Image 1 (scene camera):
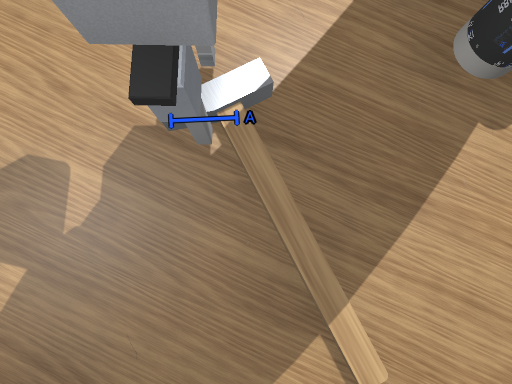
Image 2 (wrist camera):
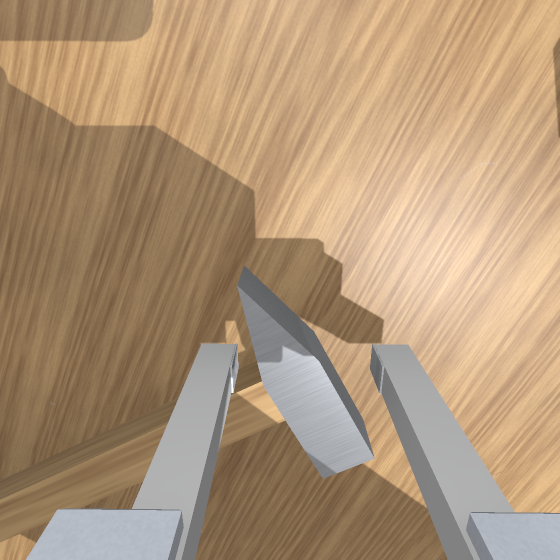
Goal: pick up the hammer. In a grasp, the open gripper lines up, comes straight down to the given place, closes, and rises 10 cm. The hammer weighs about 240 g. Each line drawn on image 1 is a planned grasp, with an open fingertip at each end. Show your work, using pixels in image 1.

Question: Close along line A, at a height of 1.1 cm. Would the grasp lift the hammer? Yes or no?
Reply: Open fingertips: (171, 120) and (236, 117)
Way in: a finger hits the hammer at (167, 114).
Answer: No
